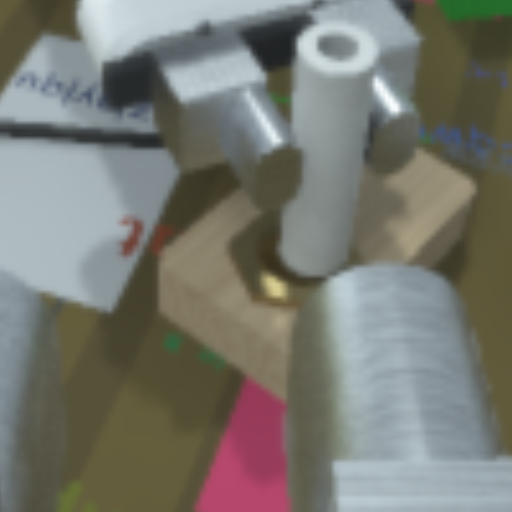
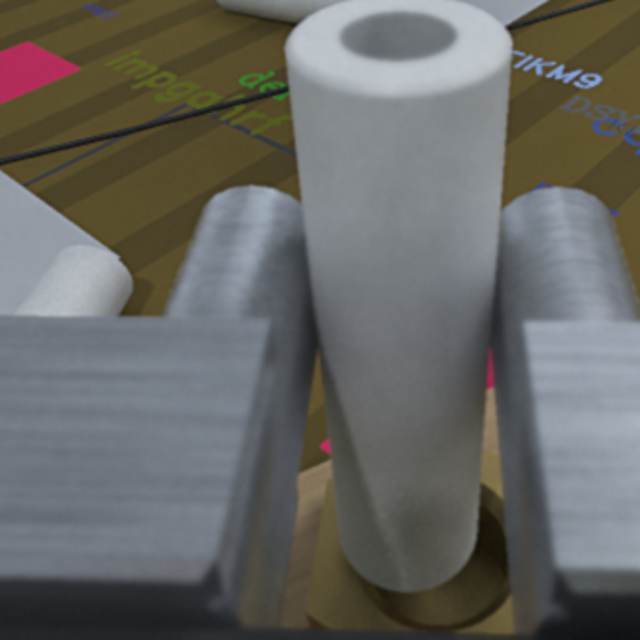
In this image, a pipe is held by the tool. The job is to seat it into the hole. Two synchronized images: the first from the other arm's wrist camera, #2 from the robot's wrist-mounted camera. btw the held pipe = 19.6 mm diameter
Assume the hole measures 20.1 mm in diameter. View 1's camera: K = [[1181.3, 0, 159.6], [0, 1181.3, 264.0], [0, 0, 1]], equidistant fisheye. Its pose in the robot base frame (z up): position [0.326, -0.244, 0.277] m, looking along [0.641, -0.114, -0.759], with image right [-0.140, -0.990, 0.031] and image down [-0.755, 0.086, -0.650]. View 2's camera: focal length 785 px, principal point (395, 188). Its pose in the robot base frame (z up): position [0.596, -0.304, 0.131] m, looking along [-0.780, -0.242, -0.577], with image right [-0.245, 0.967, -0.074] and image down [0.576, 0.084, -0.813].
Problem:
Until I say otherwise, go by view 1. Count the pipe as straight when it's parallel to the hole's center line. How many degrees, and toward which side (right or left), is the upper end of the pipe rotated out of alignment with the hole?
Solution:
2.6° to the left
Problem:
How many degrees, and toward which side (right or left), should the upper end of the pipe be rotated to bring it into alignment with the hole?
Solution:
2.6° to the right
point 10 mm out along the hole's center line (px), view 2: (434, 503)
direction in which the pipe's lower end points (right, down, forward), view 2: [0.02, 0.81, 0.58]
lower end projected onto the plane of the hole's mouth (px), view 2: (408, 532)
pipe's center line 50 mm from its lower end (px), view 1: (329, 121)
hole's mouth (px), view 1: (297, 253)
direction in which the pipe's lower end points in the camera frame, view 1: [0.02, 0.64, 0.77]
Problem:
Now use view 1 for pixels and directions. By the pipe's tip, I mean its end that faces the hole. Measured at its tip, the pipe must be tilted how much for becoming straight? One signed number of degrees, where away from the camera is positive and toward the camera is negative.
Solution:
-1.7°
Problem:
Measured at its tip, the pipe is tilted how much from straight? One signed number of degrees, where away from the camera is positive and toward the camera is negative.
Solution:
+1.7°
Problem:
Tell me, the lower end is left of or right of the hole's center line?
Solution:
right
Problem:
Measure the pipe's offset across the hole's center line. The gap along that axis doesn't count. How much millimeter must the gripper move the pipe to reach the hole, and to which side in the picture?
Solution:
4.6 mm to the left
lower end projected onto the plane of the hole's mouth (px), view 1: (313, 254)
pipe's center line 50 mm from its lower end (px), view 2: (402, 253)
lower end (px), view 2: (407, 523)
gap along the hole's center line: 2.3 mm
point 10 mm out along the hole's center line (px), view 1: (301, 229)
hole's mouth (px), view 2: (437, 545)
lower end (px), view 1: (314, 249)
